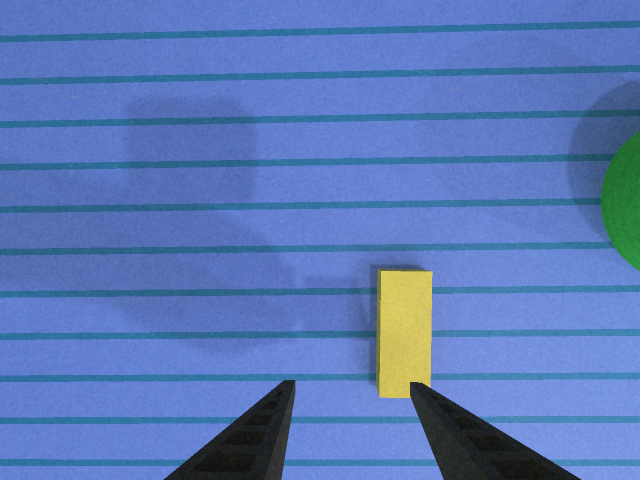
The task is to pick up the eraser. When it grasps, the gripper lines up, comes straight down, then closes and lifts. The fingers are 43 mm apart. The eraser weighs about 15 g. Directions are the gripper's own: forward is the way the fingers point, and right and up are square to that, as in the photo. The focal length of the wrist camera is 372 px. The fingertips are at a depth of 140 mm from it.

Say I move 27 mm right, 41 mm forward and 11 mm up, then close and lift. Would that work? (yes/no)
yes

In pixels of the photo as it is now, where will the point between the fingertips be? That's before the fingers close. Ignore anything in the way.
(403, 331)

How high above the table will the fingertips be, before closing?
8 mm
